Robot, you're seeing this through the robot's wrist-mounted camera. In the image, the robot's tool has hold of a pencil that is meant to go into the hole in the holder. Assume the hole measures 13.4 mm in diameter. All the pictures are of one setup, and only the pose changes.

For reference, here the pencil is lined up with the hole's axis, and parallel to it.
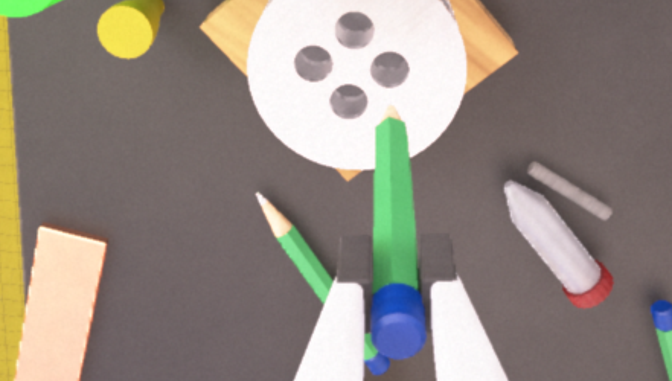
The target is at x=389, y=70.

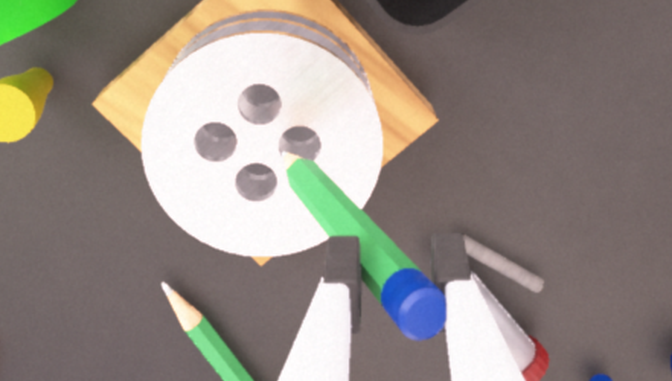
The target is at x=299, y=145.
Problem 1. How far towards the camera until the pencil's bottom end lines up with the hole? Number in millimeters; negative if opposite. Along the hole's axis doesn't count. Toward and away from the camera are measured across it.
1

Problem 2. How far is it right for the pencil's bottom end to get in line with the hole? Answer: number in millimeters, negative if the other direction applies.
5

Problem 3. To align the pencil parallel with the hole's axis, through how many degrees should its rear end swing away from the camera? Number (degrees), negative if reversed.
7.1
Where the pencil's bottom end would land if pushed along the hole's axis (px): x=284, y=147
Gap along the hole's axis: 5 mm

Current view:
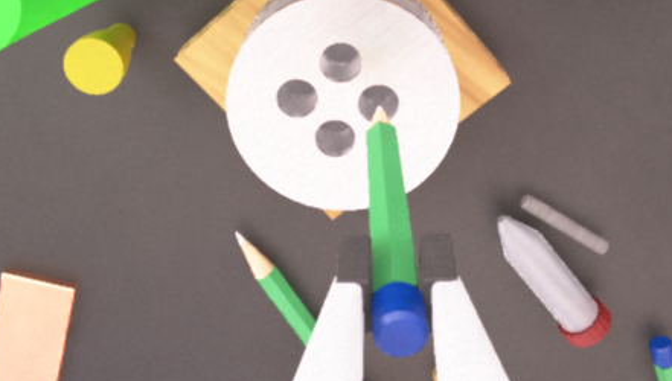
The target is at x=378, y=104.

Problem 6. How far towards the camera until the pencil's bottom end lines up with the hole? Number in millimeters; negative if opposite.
-2

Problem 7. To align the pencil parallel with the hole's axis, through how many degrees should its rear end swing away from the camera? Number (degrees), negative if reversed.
0.0
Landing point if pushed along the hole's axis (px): x=378, y=96
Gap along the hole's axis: 9 mm

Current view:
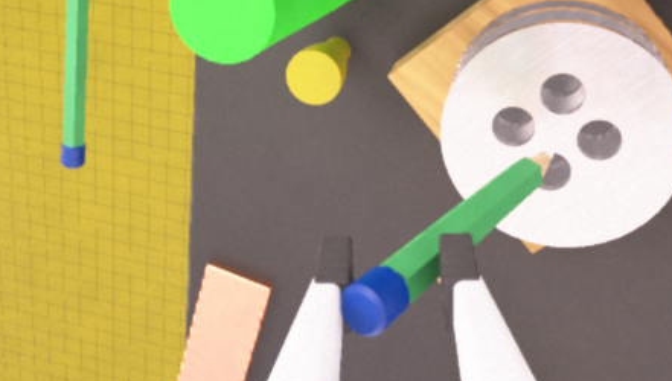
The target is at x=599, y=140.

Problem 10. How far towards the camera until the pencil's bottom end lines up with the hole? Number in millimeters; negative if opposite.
-3

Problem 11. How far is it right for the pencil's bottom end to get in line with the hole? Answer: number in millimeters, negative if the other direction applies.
14

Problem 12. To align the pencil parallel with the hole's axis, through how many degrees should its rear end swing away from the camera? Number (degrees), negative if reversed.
8.7
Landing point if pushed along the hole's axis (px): x=551, y=135
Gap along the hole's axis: 13 mm

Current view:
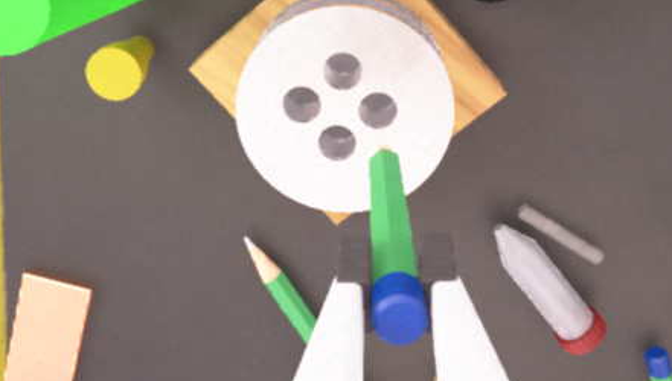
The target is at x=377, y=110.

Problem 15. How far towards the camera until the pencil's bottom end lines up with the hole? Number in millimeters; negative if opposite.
1

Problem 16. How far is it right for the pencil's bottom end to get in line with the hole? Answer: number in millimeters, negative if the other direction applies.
-1

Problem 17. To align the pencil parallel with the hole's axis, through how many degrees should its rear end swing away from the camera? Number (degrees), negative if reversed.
5.2
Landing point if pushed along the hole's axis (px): x=381, y=114
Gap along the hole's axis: 24 mm

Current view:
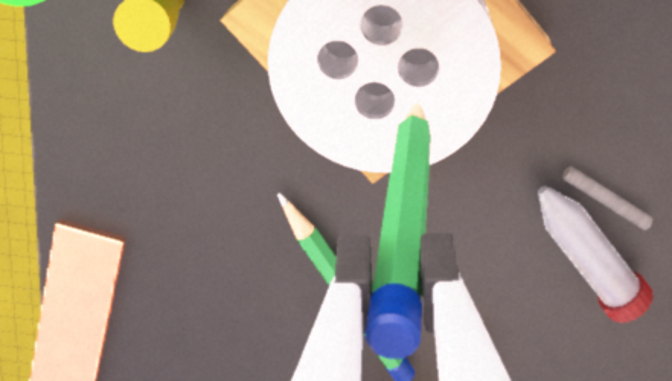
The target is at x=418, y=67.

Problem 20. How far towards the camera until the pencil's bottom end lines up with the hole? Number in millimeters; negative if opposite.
5

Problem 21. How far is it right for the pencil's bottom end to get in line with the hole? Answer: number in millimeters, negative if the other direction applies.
0

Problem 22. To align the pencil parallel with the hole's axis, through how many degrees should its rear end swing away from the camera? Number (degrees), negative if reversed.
-0.2
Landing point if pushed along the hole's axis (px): x=417, y=82
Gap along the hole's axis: 14 mm

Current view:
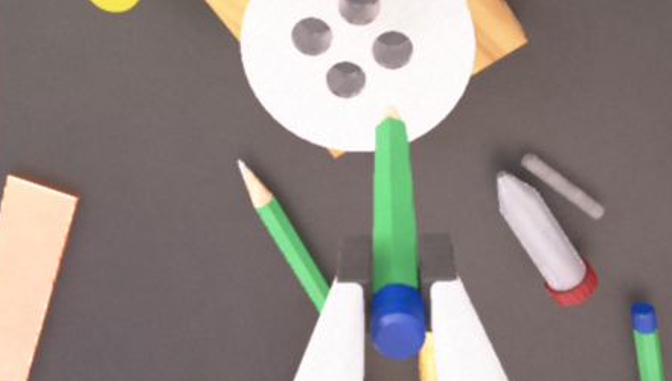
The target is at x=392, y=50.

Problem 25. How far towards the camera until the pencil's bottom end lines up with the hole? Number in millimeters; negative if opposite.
11

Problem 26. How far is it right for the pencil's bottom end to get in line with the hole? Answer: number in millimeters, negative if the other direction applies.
1

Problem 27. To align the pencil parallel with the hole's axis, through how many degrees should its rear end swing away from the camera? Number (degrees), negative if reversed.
3.3
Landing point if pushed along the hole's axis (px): x=390, y=81
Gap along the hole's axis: 15 mm

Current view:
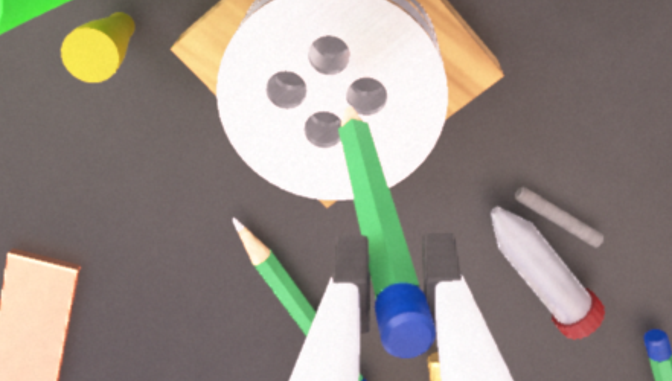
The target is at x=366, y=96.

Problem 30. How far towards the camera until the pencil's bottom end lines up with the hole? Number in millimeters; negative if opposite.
-2

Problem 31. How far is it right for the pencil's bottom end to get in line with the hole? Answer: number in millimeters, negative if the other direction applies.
6

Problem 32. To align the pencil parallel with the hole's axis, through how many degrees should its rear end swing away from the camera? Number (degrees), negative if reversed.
0.8
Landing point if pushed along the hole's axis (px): x=348, y=88
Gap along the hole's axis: 13 mm
